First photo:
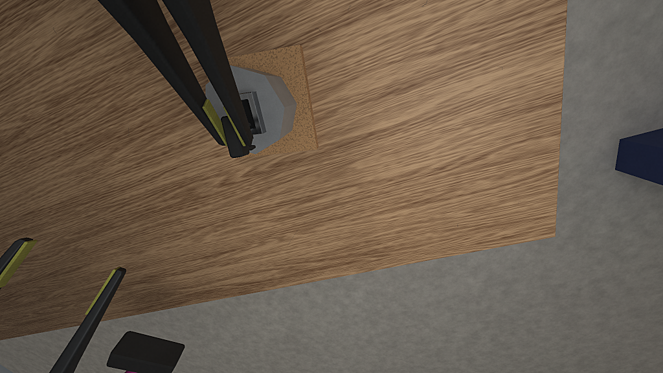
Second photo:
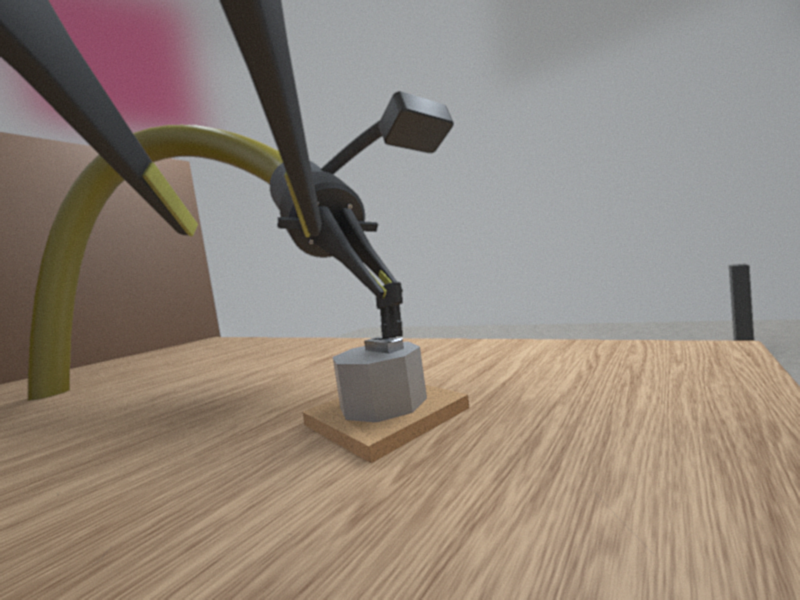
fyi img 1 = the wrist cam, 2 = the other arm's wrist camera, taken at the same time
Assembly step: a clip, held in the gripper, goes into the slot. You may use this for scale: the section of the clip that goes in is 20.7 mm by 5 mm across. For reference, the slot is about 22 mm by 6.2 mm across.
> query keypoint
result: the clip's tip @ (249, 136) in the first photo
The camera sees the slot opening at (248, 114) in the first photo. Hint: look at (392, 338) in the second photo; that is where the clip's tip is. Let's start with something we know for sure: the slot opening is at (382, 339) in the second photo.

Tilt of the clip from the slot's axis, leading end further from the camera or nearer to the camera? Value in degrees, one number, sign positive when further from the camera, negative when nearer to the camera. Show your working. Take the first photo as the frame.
Leading end at (249, 136)
30 mm back along its center line: (236, 136)
If it were straight, that would be at (230, 145)
The difference has a component of 9.4 px nearer to the camera
At about 1.4 px/mm, that's 9.4 / 1.4 = 6.7 mm
Its rear end leans asin(6.7 / 30) = 13° that way, so its leading end points further from the camera
=> 13
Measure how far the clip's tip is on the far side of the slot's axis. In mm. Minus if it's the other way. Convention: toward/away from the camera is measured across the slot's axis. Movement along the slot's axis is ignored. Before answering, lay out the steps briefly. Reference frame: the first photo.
The first photo: leading end at (249, 136), slot at (248, 114)
The second photo: leading end at (392, 338), slot at (382, 339)
Let g be the gap along the axis, d the offset away from the first photo's camera, and s the offset downward in the first photo
s ≈ 14.4 mm
In the first photo it looks 4.7 mm out along the axis: 0.44 g + 0.89 d - 0.08 s = 4.7
In the second photo it looks -0.2 mm out along the axis: 0.98 g - 0.13 d - 0.12 s = -0.2
Solving: g = 2.3 mm, d = 5.4 mm
=> 5.4
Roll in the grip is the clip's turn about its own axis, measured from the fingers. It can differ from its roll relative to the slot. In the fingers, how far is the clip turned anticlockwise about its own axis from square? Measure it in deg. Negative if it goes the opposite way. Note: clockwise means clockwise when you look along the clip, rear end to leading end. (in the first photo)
8
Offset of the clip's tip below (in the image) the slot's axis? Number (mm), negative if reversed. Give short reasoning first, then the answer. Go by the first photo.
Leading end at (249, 136), slot at (248, 114)
Gap along the axis ≈ 2.3 mm
Pushed straight in, it lands at (251, 135)
Its miss has a component of 20.4 px toward the bottom of the picture
Scale that way ≈ 1.41 px/mm
Offset = 20.4 / 1.41 = 14.5 mm
=> 14.5
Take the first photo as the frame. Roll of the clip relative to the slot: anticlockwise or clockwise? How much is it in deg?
0°
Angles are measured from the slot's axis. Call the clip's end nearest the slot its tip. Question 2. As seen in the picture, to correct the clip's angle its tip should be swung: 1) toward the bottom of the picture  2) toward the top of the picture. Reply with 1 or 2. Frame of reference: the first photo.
2
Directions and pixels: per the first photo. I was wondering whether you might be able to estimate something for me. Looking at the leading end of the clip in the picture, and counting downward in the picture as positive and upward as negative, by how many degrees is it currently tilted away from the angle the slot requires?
+7°
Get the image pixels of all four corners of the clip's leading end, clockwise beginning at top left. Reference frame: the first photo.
(243, 124), (250, 123), (255, 147), (249, 148)
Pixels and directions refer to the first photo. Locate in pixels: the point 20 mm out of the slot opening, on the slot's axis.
(235, 118)
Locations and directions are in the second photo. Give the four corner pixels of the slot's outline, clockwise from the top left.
(370, 339), (377, 337), (394, 339), (388, 341)
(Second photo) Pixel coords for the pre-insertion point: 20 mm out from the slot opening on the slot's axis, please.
(378, 313)
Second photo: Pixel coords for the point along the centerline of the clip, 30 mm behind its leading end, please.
(388, 297)
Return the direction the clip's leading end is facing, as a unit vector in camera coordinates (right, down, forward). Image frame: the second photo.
[0.09, 0.98, -0.18]
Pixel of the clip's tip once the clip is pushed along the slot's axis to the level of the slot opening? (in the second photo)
(392, 341)
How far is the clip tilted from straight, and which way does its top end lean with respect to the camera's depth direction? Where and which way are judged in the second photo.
14 degrees, top end away from the camera
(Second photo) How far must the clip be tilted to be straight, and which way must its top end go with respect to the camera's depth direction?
14 degrees, top end toward the camera
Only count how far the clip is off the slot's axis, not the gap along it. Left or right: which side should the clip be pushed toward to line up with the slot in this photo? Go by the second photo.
left
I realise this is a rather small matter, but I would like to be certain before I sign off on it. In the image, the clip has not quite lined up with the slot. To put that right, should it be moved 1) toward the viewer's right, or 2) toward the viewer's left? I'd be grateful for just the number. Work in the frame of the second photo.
2
